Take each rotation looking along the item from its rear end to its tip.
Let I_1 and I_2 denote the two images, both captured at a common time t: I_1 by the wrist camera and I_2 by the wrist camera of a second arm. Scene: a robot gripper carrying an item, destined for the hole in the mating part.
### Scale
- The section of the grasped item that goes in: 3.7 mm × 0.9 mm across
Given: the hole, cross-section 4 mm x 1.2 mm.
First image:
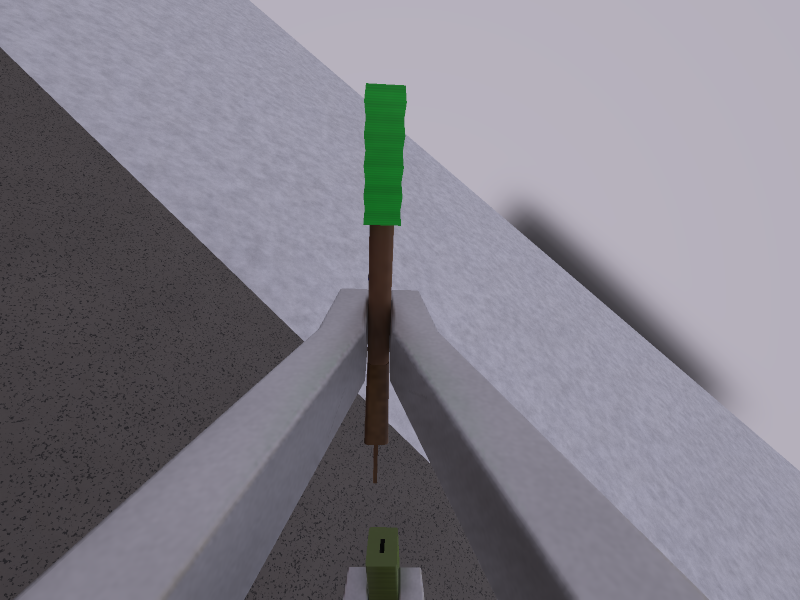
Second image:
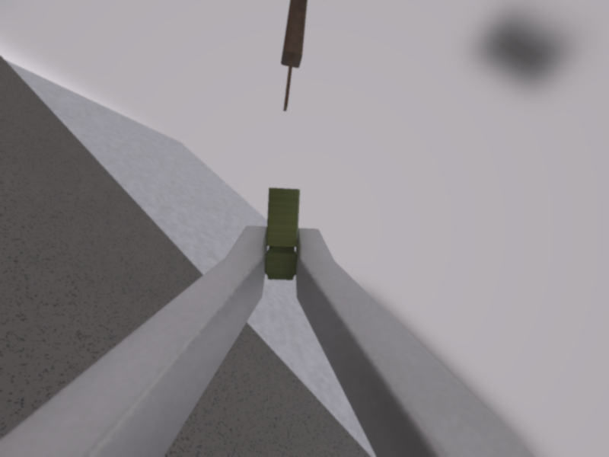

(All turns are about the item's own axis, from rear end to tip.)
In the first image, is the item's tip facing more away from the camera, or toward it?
away
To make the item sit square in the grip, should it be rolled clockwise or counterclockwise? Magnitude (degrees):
clockwise, 2 deg
